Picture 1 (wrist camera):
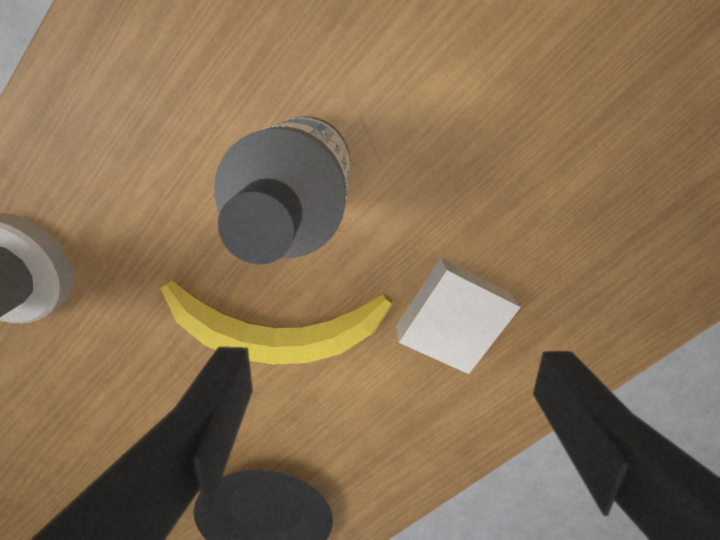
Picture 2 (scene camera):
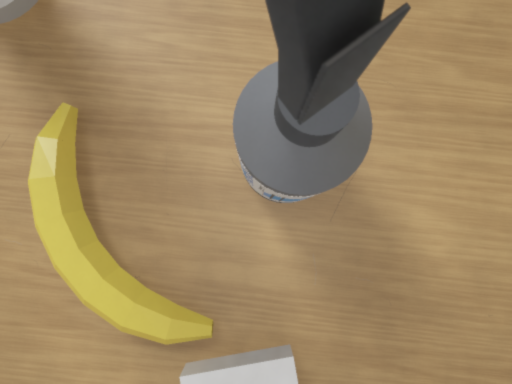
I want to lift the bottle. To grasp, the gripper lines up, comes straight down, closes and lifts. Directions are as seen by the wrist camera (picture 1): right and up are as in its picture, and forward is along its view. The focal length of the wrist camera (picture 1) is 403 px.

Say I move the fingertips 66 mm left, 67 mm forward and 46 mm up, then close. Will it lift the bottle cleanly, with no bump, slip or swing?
Yes
